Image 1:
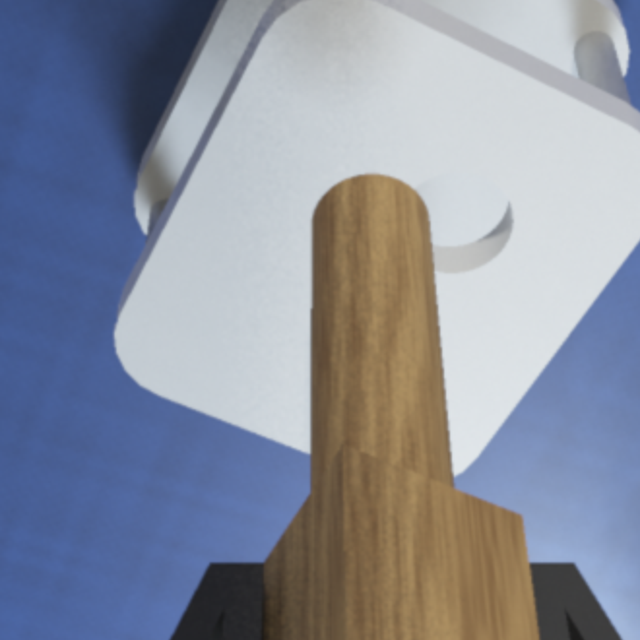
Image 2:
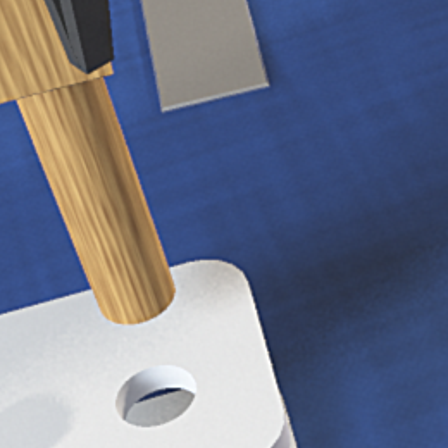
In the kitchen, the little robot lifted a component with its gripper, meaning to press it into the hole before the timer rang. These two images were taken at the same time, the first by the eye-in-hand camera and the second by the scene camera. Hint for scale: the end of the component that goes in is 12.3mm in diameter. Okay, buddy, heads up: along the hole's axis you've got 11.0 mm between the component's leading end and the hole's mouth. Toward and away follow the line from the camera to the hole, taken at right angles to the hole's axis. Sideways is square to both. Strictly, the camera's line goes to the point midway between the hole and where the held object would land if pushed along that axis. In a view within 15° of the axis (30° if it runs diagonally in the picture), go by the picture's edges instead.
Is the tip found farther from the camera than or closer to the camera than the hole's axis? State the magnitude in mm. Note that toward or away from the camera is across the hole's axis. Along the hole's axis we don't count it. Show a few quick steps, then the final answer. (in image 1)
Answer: Image 1: tip at (370, 226), hole at (454, 224)
Image 2: tip at (137, 296), hole at (155, 395)
Let g be the gap along the axis, d the offset away from image 1's camera, and s the offset to the right in image 1
s ≈ -9.0 mm
In image 1 it looks -0.9 mm out along the axis: 0.54 g + 0.84 d + 0.04 s = -0.9
In image 2 it looks 15.9 mm out along the axis: 0.7 g - 0.32 d - 0.64 s = 15.9
Solving: g = 11.0 mm, d = -7.7 mm
Answer: closer, 7.7 mm
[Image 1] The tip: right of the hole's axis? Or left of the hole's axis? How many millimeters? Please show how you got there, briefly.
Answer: Tip at (370, 226), hole at (454, 224)
Gap along the axis ≈ 11.0 mm
Pushed straight in, it lands at (368, 171)
Its miss has a component of 82.4 px left
Scale that way ≈ 9.18 px/mm
Offset = 82.4 / 9.18 = 9.0 mm
Answer: left, 9.0 mm
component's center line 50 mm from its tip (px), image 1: (385, 560)
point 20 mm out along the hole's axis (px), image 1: (466, 330)
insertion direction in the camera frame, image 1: [0.00, -0.69, 0.72]
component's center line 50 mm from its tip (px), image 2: (44, 46)
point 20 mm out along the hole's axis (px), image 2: (122, 309)
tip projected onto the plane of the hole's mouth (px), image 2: (154, 342)
